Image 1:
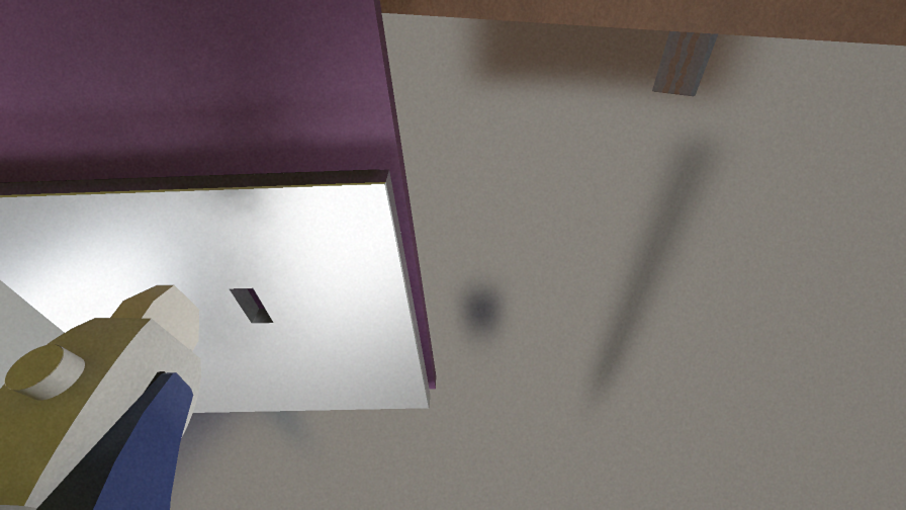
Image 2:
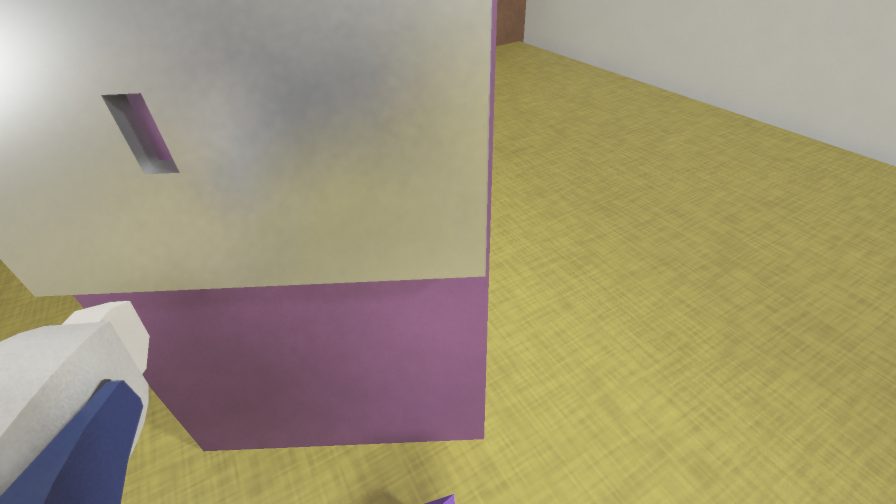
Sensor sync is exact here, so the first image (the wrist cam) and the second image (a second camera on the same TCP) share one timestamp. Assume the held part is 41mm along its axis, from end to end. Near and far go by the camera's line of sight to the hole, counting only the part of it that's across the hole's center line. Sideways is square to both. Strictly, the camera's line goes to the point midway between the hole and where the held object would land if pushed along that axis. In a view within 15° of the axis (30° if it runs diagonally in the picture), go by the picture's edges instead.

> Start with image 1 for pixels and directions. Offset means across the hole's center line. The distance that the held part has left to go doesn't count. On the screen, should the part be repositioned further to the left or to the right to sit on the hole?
It should be repositioned further to the right.
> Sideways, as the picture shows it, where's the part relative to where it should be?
Too far left
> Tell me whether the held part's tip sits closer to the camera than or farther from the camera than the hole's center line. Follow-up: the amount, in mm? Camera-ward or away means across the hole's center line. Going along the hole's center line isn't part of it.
26 mm closer
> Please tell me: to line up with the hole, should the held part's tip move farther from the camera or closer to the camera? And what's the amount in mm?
26 mm farther
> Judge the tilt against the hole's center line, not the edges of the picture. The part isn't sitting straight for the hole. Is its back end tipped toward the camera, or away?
Away
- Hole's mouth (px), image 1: (252, 306)
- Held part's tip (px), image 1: (179, 297)
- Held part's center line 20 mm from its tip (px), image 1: (123, 383)
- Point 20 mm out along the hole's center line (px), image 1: (224, 359)
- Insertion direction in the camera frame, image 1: [0.00, -0.67, 0.74]
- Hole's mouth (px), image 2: (142, 136)
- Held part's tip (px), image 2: (130, 319)
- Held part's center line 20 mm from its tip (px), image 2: (65, 398)
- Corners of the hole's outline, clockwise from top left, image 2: (100, 95), (140, 93), (179, 172), (144, 174)
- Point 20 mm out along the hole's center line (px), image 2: (81, 186)
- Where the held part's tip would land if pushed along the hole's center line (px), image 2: (180, 249)
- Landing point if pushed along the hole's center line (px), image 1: (225, 234)
